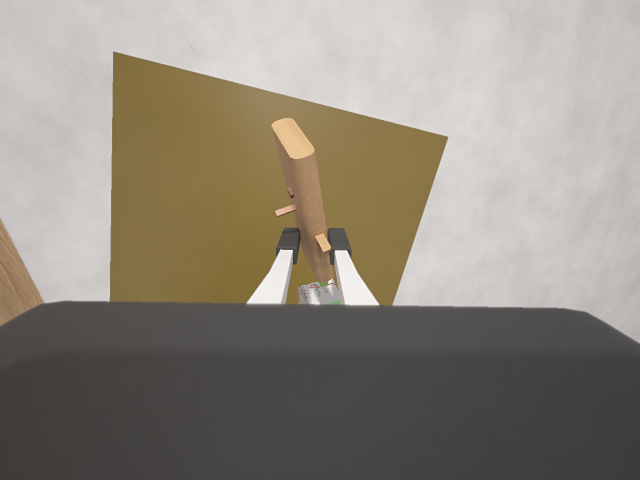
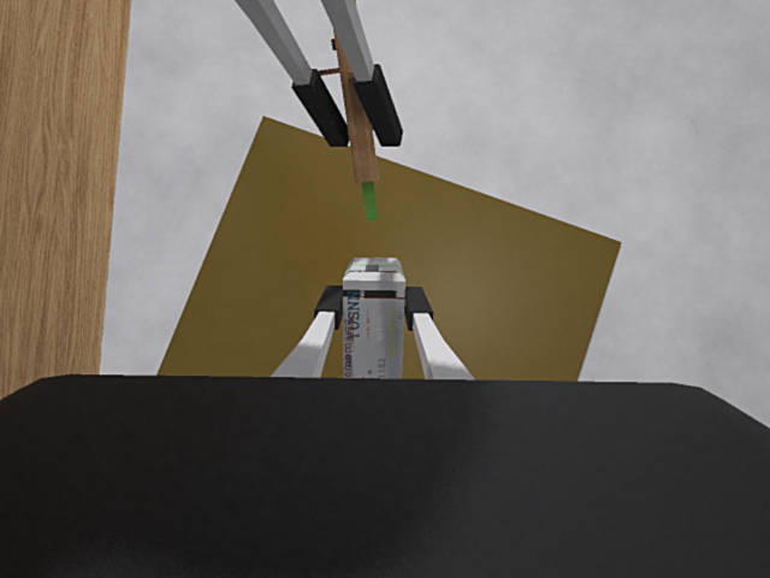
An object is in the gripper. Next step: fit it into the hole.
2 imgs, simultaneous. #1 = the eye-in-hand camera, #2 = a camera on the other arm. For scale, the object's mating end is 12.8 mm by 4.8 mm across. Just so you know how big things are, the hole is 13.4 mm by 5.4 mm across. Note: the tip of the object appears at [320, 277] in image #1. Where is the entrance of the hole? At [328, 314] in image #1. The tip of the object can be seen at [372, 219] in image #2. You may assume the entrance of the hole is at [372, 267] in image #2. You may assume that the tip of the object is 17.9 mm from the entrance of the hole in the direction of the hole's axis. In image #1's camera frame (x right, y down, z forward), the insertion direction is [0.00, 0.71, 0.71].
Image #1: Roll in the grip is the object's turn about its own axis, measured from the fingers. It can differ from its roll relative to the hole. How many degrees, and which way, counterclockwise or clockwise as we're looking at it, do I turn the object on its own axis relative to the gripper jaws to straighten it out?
22 degrees clockwise
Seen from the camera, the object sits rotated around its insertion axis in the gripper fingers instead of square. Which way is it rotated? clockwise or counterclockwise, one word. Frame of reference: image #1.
counterclockwise
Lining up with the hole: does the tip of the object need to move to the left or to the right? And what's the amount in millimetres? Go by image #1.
Right, 5 mm
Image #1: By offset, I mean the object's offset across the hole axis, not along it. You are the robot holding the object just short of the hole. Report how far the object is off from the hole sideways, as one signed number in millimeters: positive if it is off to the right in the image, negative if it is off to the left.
-5 mm
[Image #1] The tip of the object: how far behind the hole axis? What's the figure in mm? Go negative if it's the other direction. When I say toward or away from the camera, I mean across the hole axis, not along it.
12
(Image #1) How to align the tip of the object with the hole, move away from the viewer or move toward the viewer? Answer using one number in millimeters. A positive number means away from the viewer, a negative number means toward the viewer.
-12
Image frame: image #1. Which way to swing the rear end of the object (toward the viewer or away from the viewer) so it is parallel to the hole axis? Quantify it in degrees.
Away, 5°
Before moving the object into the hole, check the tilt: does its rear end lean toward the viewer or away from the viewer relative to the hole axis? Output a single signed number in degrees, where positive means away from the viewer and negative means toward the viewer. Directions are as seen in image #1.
-5
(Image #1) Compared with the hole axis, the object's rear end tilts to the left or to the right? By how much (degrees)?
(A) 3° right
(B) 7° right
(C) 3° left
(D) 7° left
D
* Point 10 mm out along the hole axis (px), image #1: [328, 303]
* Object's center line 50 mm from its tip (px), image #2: [353, 85]
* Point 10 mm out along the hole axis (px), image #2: [372, 242]
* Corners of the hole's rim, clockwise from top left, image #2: [365, 264], [379, 264], [379, 271], [364, 270]
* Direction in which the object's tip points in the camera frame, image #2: [0.14, 0.95, 0.30]
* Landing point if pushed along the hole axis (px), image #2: [371, 262]
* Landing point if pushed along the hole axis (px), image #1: [320, 297]
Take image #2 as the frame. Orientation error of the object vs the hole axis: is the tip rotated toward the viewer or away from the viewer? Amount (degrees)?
Away, 2°
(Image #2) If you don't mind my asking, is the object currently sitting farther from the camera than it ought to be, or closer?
farther
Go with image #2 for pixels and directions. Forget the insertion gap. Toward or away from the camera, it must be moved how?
Toward the camera
